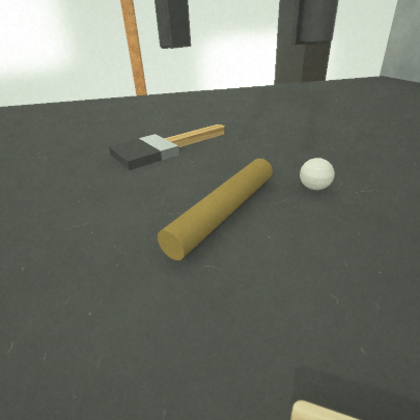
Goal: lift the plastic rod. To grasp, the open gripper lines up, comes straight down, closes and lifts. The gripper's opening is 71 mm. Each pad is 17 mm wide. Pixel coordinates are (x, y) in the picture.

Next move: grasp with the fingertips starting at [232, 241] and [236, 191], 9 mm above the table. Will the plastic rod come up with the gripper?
No.
